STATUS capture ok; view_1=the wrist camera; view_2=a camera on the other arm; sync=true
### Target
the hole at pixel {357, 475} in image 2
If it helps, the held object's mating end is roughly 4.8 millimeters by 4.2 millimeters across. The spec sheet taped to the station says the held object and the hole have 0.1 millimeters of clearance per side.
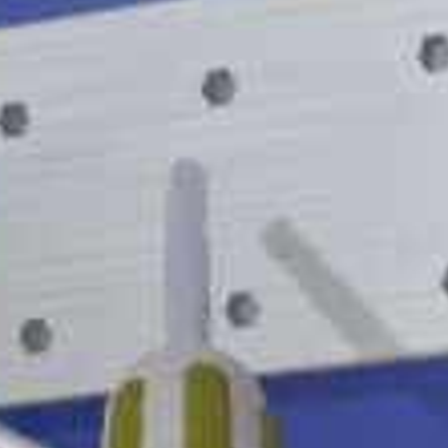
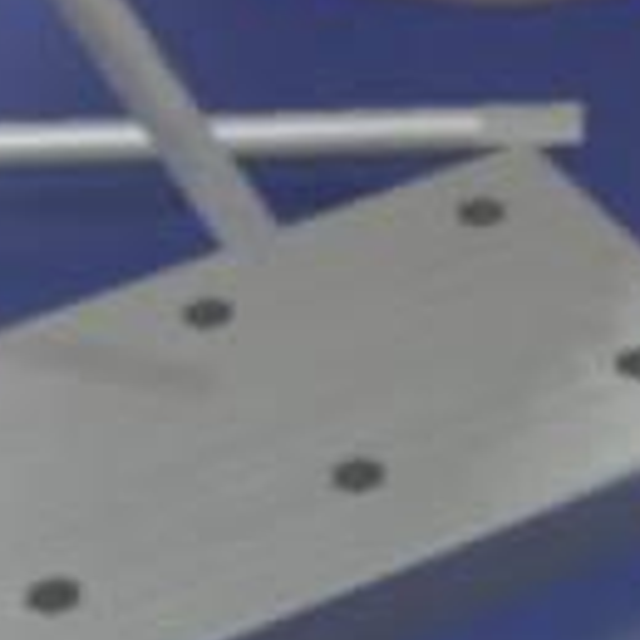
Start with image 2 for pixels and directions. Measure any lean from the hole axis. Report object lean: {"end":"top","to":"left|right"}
{"end":"top","to":"left"}
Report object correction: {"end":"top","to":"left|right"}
{"end":"top","to":"right"}
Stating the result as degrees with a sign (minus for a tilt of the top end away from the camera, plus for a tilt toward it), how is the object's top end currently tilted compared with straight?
-14.0°
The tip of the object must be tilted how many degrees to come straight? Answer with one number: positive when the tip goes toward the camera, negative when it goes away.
-14.0°
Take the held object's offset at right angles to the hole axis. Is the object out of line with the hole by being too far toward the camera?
No
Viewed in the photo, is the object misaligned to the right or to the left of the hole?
Left
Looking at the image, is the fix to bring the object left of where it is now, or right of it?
The fix is to bring it right.
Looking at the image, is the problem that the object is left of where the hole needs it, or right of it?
It's left of it.
